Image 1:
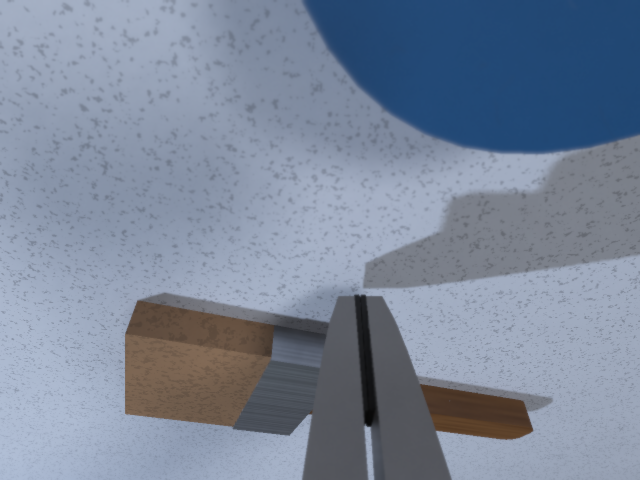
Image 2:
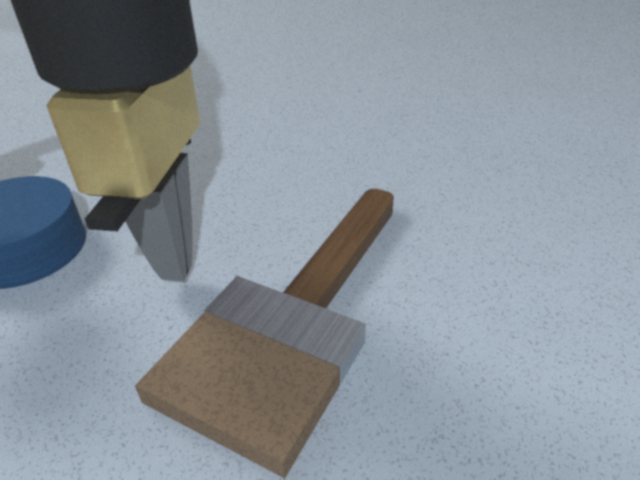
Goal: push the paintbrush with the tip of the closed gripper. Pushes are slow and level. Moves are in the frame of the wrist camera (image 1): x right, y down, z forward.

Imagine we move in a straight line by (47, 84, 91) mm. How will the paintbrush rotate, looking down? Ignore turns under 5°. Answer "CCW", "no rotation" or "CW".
CW

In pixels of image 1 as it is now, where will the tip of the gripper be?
(433, 442)

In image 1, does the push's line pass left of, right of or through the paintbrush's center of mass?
Right of it
